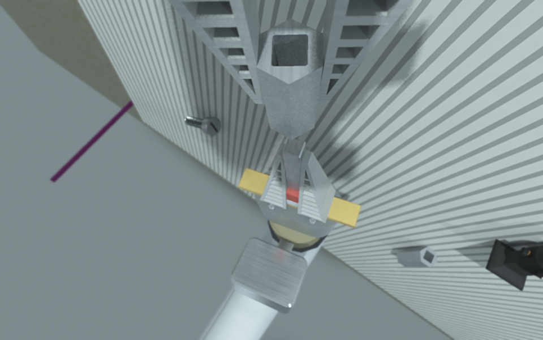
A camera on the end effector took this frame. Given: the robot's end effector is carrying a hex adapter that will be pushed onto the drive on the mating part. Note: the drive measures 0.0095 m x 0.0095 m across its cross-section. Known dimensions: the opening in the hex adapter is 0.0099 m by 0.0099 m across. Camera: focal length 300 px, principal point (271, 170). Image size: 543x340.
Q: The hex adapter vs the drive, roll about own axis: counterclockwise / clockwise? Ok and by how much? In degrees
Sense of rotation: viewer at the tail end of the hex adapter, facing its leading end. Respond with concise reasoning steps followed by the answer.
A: Across its leading end, its midline runs from (270, 116) to (314, 116)
Matched to the drive, that would run from (272, 110) to (313, 122)
So it's rolled about 18° counterclockwise
So: counterclockwise, 18°
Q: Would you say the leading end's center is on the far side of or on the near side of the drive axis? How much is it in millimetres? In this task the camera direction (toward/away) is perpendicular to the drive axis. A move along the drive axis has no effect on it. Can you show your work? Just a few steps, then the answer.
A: Leading end at (292, 116), drive at (294, 146)
Gap along the axis ≈ 29.1 mm
Pushed straight on, it lands at (294, 146)
Its miss has a component of 0.1 px to the near side
Scale that way ≈ 1.82 px/mm
Offset = 0.1 / 1.82 = 0.1 mm
So: near side, 0.1 mm
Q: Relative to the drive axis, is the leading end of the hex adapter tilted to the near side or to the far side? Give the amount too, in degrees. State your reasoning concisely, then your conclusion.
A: Leading end at (292, 116)
30 mm back along its center line: (290, 75)
If it were straight, that would be at (289, 66)
The difference has a component of 8.5 px to the near side
At about 2.6 px/mm, that's 8.5 / 2.6 = 3.3 mm
Its tail end leans asin(3.3 / 30) = 6° that way, so its leading end points to the far side
So: far side, 6°
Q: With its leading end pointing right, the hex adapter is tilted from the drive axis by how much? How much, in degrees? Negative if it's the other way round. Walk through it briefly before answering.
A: Leading end at (292, 116)
30 mm back along its center line: (290, 75)
If it were straight, that would be at (289, 66)
The difference has a component of 0.8 px right
At about 3.19 px/mm, that's 0.8 / 3.19 = 0.3 mm
Its tail end leans asin(0.3 / 30) = 1° that way, so its leading end points left
So: -1
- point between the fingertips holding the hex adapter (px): (291, 94)
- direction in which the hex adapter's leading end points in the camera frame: [0.08, 0.25, 0.96]
